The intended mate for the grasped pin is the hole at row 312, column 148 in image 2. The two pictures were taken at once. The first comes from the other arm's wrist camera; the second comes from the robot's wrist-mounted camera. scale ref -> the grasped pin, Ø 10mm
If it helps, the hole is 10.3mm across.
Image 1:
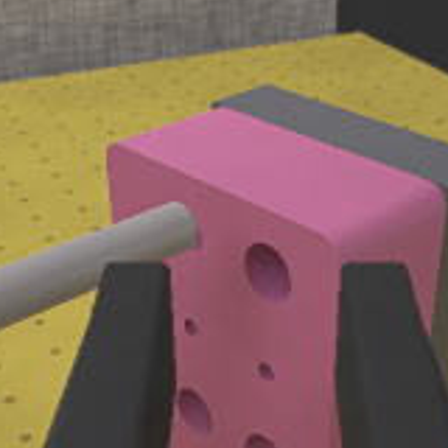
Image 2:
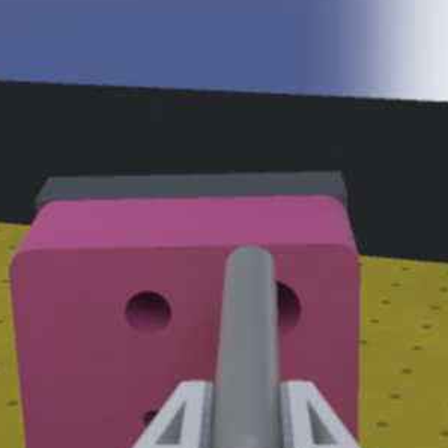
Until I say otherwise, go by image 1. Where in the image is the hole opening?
(186, 233)

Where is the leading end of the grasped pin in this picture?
(186, 224)

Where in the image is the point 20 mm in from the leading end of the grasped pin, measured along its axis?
(104, 256)

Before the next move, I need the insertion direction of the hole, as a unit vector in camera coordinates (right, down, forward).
[0.71, -0.39, 0.58]

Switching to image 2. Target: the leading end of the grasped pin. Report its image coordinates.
(250, 266)

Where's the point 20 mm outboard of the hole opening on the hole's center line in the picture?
(140, 350)

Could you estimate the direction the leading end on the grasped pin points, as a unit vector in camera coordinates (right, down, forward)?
[0.01, -0.33, 0.94]

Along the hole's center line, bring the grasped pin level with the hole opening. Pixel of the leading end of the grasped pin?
(250, 235)

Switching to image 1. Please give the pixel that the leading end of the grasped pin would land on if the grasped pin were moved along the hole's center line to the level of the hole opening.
(255, 195)

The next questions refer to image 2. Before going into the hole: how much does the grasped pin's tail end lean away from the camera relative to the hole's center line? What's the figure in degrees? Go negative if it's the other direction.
0

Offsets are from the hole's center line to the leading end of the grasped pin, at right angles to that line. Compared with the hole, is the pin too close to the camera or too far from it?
Too close

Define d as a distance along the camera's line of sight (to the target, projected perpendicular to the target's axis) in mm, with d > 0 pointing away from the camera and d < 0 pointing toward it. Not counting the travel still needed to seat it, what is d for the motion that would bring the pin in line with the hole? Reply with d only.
20.5

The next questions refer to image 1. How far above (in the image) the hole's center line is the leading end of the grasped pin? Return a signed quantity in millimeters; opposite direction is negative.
1.9
